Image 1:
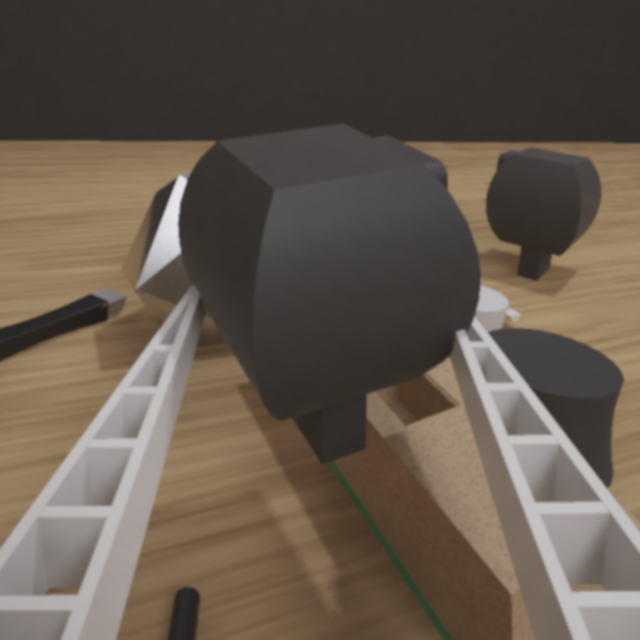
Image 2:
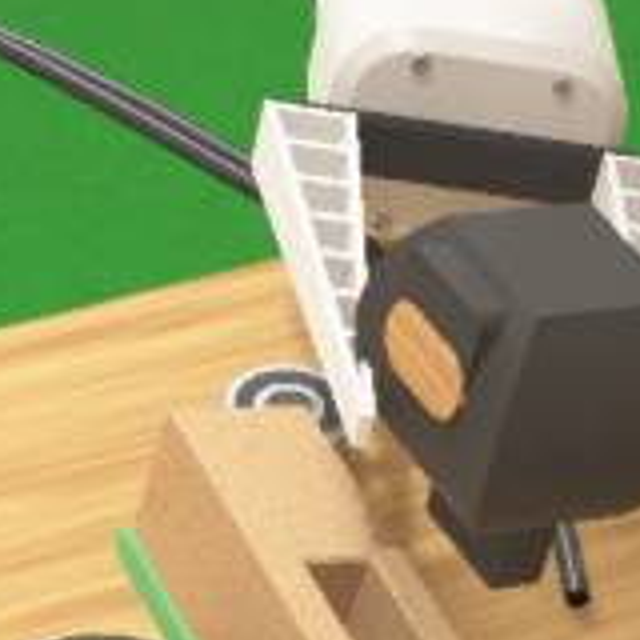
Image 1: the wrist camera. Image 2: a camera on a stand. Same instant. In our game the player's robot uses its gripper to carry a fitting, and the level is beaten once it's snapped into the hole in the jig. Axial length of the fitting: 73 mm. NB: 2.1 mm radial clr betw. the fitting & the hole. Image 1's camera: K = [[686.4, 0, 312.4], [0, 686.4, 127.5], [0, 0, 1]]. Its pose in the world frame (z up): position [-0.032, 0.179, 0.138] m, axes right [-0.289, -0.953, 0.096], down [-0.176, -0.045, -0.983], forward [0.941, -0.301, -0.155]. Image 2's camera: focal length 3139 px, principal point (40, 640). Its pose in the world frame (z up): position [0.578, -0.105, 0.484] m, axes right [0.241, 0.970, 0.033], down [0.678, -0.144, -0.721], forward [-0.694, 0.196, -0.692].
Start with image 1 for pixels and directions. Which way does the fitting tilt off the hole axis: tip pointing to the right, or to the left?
Left

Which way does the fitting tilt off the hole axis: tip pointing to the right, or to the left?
Left

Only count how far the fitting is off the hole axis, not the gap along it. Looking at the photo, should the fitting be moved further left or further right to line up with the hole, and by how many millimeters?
Further right, 23.1 mm

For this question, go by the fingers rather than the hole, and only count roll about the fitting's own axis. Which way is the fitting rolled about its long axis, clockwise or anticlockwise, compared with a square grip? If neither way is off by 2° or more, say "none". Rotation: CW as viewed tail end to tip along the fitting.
Anticlockwise

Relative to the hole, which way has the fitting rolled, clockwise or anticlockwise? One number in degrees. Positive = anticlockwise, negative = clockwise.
2

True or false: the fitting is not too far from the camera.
True

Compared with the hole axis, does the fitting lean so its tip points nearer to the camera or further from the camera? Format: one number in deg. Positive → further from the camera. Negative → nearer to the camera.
2

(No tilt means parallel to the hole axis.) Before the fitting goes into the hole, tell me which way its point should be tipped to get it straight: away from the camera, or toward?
Toward
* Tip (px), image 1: (317, 420)
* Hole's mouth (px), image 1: (399, 380)
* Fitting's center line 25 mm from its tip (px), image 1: (316, 335)
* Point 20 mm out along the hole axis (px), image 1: (395, 318)
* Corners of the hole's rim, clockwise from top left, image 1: (348, 360), (394, 345), (456, 404), (405, 423)
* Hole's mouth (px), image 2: (372, 612)
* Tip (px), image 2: (480, 547)
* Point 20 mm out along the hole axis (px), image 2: (400, 538)
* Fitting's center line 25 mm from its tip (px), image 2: (508, 452)
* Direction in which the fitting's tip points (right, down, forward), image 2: [-0.15, 0.78, 0.61]
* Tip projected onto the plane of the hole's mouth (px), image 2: (473, 567)
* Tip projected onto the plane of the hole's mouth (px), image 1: (319, 439)

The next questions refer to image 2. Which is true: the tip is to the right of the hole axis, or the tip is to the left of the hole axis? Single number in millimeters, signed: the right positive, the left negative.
16.4

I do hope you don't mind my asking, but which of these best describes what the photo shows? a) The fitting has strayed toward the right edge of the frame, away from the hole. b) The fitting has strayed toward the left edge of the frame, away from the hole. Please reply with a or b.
a

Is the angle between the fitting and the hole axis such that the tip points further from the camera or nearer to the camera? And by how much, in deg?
Nearer, 1°

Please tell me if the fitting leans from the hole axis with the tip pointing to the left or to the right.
Right

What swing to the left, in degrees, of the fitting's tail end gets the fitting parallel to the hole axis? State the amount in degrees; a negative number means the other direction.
-5
